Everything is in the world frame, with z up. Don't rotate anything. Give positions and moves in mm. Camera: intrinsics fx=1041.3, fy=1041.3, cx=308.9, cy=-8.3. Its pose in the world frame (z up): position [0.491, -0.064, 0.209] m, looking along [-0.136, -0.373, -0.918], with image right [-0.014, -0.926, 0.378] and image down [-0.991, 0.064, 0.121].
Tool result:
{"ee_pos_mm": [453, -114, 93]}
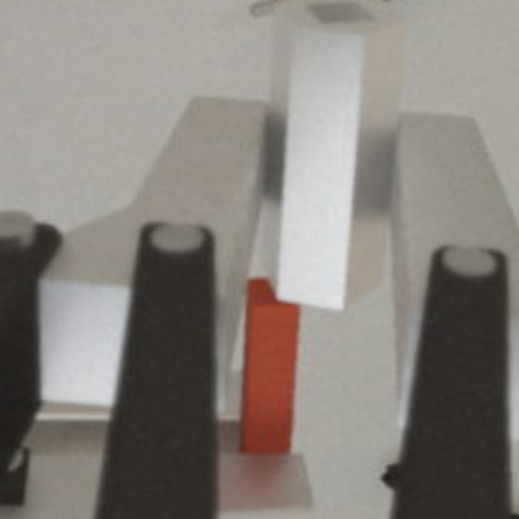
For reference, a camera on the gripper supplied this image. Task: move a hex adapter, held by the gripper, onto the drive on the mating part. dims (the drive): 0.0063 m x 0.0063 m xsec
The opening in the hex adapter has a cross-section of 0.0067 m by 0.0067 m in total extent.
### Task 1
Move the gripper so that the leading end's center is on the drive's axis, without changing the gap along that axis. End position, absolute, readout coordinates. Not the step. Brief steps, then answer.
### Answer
Now at [453, -114, 93]
Move by [1, 5, -3]
x: 453 + 1 = 454
y: -114 + 5 = -109
z: 93 - 3 = 90
=> [454, -109, 90]
